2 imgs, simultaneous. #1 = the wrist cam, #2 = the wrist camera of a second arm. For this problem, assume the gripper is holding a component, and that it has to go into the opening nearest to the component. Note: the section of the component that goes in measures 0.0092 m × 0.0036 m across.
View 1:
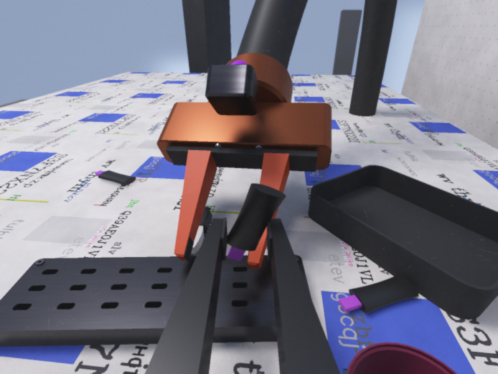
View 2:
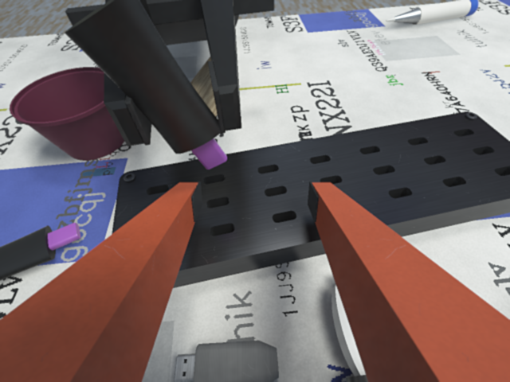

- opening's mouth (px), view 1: (240, 285)
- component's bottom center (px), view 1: (233, 257)
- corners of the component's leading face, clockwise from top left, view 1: (227, 253), (240, 257), (240, 261), (227, 257)
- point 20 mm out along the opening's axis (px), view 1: (239, 263)
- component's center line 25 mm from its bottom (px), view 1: (248, 230)
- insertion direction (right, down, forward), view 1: [0.00, 0.86, 0.51]
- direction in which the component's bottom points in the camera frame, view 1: [-0.36, 0.76, 0.54]
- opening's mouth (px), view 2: (217, 202)
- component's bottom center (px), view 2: (216, 162)
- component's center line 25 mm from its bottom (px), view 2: (176, 111)
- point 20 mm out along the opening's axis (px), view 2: (210, 172)
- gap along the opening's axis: 24.8 mm
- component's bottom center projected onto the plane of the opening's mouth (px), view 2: (225, 201)
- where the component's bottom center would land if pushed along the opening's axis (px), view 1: (235, 285)
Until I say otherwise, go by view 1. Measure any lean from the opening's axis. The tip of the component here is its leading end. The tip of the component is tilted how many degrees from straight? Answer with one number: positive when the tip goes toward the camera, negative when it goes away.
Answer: -6°
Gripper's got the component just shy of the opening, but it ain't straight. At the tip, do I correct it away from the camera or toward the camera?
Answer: Toward
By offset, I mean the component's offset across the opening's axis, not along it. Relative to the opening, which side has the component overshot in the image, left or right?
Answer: Left
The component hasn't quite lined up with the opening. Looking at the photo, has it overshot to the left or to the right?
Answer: It has overshot to the left.
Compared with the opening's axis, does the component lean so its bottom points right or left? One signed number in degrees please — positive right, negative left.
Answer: -21
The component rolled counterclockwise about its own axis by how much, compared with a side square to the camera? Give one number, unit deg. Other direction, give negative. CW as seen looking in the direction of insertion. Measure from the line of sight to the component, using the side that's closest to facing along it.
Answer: 17
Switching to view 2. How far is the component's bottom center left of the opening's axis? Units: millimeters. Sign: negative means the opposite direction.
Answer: -3.3
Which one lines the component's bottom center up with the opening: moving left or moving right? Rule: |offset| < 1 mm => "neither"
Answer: left
